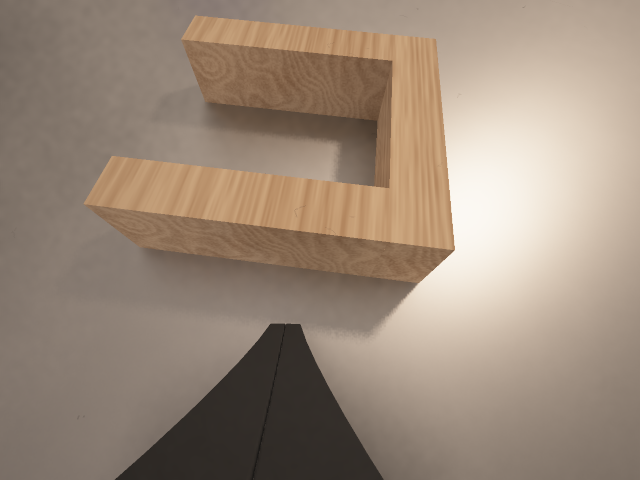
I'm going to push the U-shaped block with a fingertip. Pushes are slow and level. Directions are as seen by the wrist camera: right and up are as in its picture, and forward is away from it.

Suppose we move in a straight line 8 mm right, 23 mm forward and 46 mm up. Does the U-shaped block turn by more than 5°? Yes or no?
No

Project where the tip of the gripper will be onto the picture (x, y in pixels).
[311, 207]

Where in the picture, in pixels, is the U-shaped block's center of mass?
[321, 139]

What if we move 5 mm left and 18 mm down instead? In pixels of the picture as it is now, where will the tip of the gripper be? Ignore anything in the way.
[273, 381]
